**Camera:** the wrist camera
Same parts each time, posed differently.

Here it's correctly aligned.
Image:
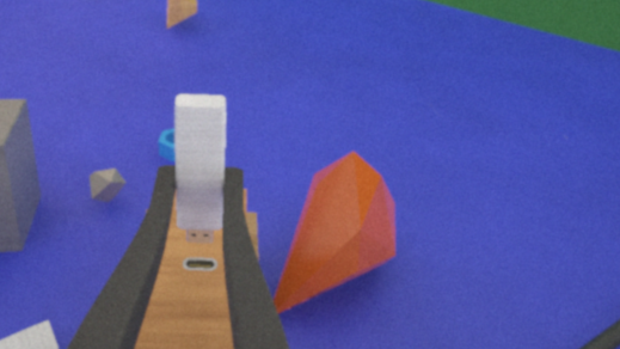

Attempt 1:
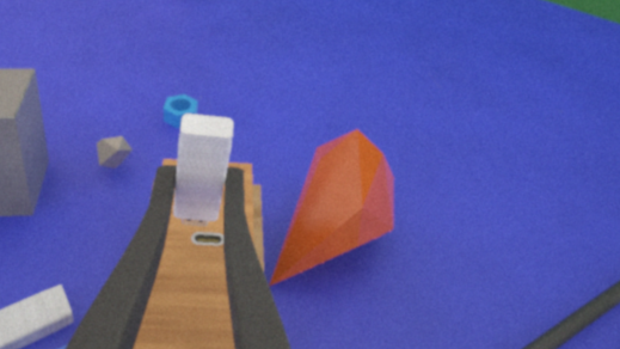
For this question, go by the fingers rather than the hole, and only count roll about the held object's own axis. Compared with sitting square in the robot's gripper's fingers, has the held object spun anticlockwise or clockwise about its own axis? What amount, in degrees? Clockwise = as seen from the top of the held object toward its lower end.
0.9 degrees clockwise
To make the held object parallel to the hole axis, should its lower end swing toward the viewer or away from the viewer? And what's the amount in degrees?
12.9 degrees toward
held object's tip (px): [194, 222]

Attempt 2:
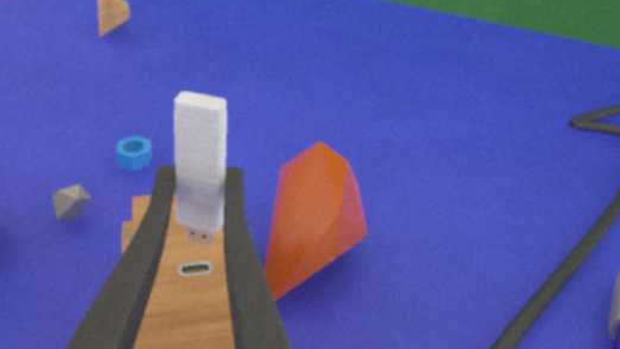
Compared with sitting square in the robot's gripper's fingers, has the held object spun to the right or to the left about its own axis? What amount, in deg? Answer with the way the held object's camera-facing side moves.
18.4 degrees left
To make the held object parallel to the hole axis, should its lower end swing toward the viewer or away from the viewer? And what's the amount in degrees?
0.0 degrees
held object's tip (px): [200, 240]

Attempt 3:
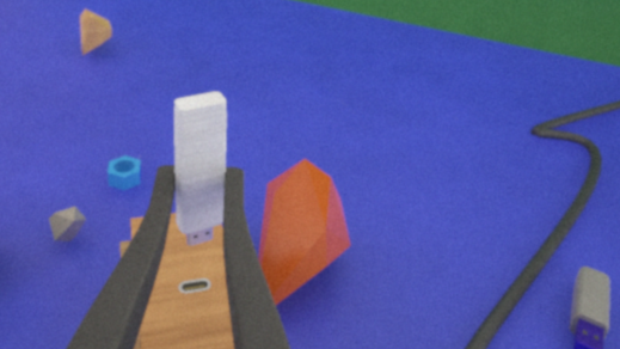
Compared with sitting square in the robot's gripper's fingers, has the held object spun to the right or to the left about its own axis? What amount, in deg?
24.7 degrees right
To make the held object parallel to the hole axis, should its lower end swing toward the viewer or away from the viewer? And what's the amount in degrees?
0.8 degrees toward
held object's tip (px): [200, 240]

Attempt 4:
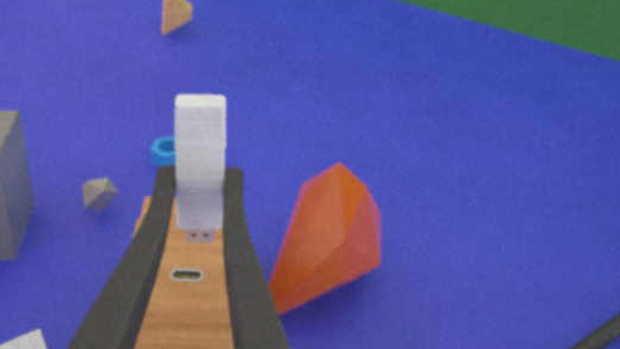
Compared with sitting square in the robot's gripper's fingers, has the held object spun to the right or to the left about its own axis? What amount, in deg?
1.4 degrees right
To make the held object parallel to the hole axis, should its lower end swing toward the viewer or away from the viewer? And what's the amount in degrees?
0.0 degrees
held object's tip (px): [200, 240]

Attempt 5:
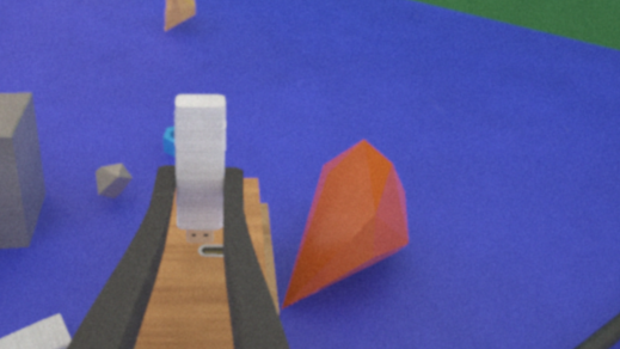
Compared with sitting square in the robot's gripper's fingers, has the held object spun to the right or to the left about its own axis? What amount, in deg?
2.3 degrees right
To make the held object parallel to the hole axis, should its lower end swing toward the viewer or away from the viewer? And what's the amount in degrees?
1.4 degrees toward
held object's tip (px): [200, 240]

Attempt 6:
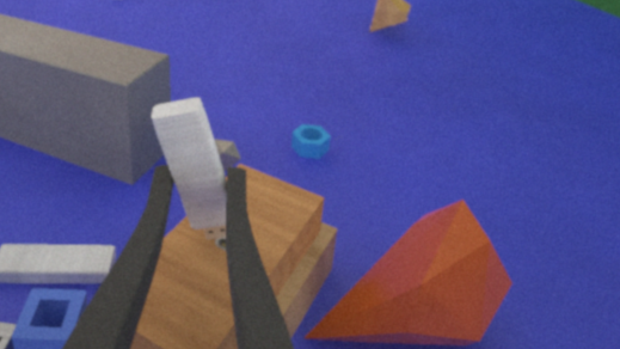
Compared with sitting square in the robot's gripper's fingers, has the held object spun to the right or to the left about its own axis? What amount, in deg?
0.6 degrees right
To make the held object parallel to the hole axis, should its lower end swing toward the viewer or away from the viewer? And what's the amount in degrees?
4.6 degrees toward
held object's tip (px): [219, 235]

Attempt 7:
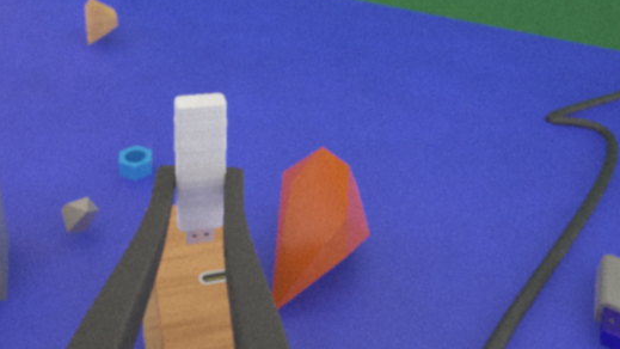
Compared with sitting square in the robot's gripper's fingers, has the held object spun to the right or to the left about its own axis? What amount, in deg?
12.3 degrees right
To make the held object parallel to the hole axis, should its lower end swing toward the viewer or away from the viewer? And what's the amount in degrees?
0.1 degrees away
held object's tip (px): [200, 240]
